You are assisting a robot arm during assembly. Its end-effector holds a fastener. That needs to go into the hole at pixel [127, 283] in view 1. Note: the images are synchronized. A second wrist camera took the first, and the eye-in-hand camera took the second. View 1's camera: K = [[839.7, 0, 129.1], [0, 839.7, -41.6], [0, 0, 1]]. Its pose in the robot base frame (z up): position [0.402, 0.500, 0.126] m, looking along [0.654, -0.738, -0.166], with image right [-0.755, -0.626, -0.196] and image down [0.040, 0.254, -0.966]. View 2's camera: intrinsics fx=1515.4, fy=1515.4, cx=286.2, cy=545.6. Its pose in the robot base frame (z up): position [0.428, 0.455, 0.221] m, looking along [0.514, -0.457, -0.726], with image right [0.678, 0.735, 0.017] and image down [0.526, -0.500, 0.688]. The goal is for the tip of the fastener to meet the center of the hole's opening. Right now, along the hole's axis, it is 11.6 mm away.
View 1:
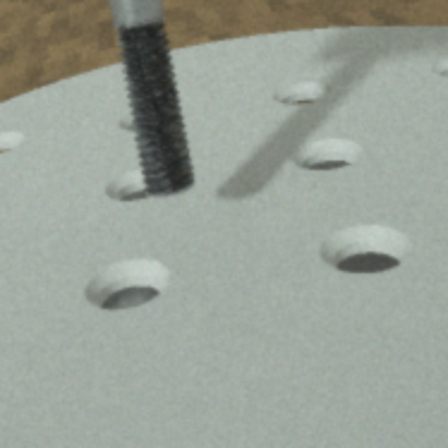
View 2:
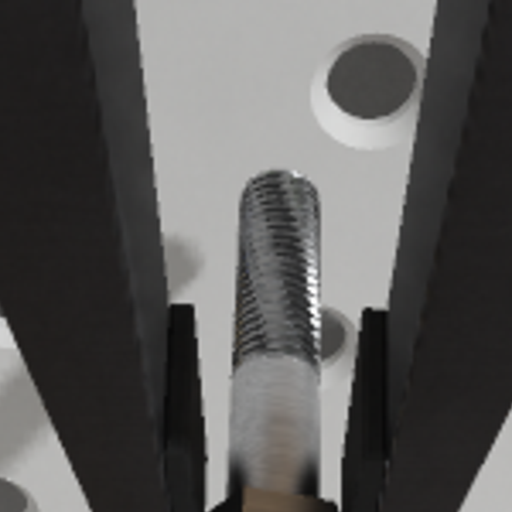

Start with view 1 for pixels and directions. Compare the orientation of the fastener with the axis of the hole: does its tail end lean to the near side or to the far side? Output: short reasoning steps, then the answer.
Tip at (170, 188)
30 mm back along its center line: (141, 30)
If it were straight, that would be at (139, 35)
The difference has a component of 5.8 px to the far side
At about 1.41 px/mm, that's 5.8 / 1.41 = 4.1 mm
Its tail end leans asin(4.1 / 30) = 8° that way, so its tip points to the near side
So: far side

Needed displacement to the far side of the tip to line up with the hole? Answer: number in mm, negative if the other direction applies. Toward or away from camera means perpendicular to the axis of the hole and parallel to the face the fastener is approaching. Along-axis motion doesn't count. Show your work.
View 1: tip at (170, 188), hole at (127, 283)
View 2: tip at (280, 199), hole at (372, 92)
Let g be the gap along the axis, d the offset away from view 1's camera, and s the offset to the right in view 1
s ≈ 11.2 mm
In view 1 it looks 14.1 mm out along the axis: 0.86 g + 0.5 d - 0.02 s = 14.1
In view 2 it looks 10.8 mm out along the axis: 0.46 g + 0.87 d - 0.18 s = 10.8
Solving: g = 11.7 mm, d = 8.6 mm
So: -8.6

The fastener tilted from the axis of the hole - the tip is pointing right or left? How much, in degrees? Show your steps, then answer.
Tip at (170, 188)
30 mm back along its center line: (141, 30)
If it were straight, that would be at (139, 35)
The difference has a component of 3.5 px right
At about 5.47 px/mm, that's 3.5 / 5.47 = 0.6 mm
Its tail end leans asin(0.6 / 30) = 1° that way, so its tip points left
So: 1 deg left

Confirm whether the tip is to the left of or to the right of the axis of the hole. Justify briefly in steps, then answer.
Tip at (170, 188), hole at (127, 283)
Gap along the axis ≈ 11.6 mm
Pushed straight in, it lands at (182, 245)
Its miss has a component of 61.6 px right
Scale that way ≈ 5.47 px/mm
Offset = 61.6 / 5.47 = 11.3 mm
So: right
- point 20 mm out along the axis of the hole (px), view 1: (104, 179)
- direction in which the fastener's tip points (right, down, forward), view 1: [0.18, 0.98, 0.03]
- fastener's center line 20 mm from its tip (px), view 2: (277, 311)
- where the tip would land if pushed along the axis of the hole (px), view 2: (278, 152)
